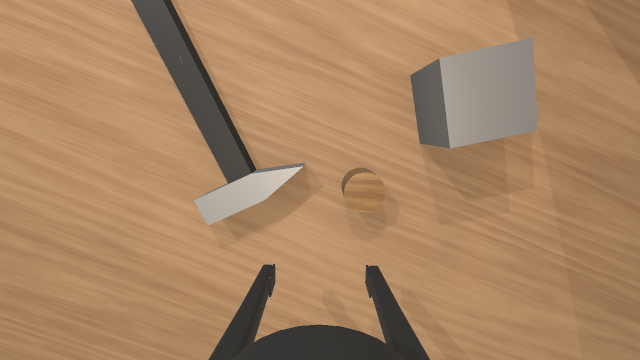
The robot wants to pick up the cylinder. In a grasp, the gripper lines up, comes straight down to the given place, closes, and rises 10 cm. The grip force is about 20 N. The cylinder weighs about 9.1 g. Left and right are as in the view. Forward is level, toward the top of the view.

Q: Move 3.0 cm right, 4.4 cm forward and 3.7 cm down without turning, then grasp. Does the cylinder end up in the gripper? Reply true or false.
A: true
